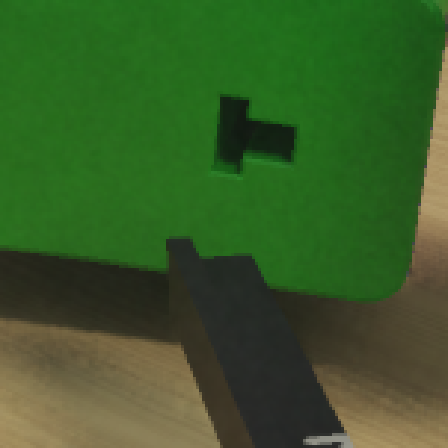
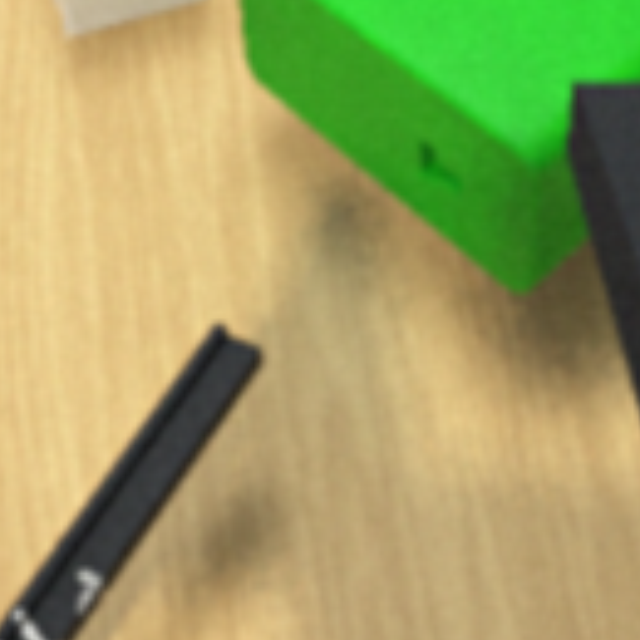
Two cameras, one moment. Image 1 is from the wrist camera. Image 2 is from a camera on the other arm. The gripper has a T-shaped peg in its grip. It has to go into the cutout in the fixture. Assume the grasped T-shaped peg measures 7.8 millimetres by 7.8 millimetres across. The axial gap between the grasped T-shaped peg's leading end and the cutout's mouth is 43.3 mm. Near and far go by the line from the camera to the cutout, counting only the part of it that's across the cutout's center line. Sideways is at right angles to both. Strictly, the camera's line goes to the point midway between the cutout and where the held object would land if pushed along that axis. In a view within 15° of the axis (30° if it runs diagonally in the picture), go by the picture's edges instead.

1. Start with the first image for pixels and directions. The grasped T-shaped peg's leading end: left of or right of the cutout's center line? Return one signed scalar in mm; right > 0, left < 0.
0.9

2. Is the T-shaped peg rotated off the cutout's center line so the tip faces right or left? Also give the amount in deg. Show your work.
Tip at (209, 273)
30 mm back along its center line: (268, 401)
If it were straight, that would be at (161, 392)
The difference has a component of 102.8 px right
At about 12.8 px/mm, that's 102.8 / 12.8 = 8.0 mm
Its back end leans asin(8.0 / 30) = 15° that way, so its tip points left
Final answer: left, 15 deg

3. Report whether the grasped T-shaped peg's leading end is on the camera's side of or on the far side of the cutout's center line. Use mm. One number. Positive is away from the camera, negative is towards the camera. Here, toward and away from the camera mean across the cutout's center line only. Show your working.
The first image: tip at (209, 273), cutout at (254, 140)
The second image: tip at (242, 344), cutout at (439, 171)
Let g be the gap along the axis, d the offset away from the first image's camera, and s the offset to the right in the first image
s ≈ 0.9 mm
In the first image it looks 13.0 mm out along the axis: 0.27 g + 0.96 d - 0.01 s = 13.0
In the second image it looks 39.4 mm out along the axis: 0.9 g + 0.43 d - 0.09 s = 39.4
Solving: g = 43.2 mm, d = 1.4 mm
Final answer: 1.4

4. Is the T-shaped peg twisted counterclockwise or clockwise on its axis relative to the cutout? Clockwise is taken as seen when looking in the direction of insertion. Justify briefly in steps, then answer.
Across its tip, its midline runs from (172, 275) to (246, 270)
Matched to the cutout, that would run from (172, 270) to (246, 275)
So it's rolled about 8° counterclockwise
Final answer: counterclockwise
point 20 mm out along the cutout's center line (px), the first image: (234, 188)
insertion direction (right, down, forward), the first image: [-0.02, -0.38, 0.92]
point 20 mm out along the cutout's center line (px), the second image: (351, 244)
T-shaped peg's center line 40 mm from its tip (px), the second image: (86, 568)
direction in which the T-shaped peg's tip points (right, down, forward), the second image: [0.51, -0.61, 0.61]
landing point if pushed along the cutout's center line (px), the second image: (441, 179)
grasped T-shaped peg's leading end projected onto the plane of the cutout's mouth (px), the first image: (257, 154)

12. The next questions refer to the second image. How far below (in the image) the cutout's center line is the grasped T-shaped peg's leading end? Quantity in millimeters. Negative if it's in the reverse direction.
1.2

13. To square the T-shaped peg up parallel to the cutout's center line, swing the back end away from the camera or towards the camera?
away
